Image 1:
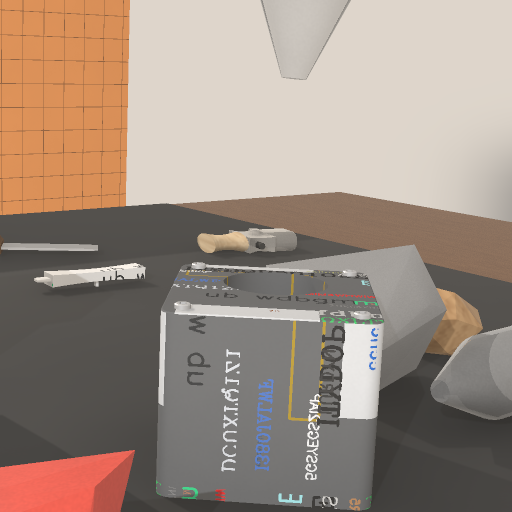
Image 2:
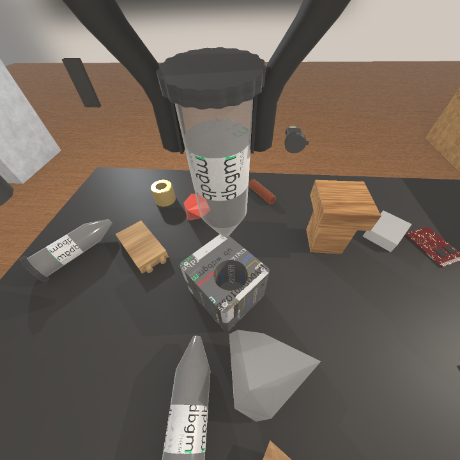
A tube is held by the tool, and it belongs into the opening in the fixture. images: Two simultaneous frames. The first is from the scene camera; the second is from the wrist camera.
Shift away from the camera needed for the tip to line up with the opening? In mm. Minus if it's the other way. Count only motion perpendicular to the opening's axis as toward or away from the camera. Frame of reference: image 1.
+1.1
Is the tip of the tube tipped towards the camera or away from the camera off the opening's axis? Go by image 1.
towards
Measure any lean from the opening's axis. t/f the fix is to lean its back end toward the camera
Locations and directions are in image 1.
true
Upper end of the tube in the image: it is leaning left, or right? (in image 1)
right
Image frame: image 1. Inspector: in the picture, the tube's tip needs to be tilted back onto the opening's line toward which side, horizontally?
Right
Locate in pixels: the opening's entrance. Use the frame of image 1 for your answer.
[275, 283]
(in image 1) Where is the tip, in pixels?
[293, 78]
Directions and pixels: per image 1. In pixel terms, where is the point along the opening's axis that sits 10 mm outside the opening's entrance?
[277, 249]
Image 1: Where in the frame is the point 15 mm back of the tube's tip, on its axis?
[300, 23]
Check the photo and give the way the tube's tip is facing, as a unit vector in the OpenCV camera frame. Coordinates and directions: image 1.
[-0.11, 0.98, 0.14]
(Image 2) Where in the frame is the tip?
[225, 232]
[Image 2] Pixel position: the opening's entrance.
[230, 274]
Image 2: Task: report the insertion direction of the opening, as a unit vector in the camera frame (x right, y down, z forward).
[0.02, 0.65, 0.76]
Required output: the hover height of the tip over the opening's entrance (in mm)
58.8 mm
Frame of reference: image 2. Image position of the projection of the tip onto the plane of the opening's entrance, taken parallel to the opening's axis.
[227, 275]
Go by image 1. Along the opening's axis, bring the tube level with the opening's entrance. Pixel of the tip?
[283, 284]
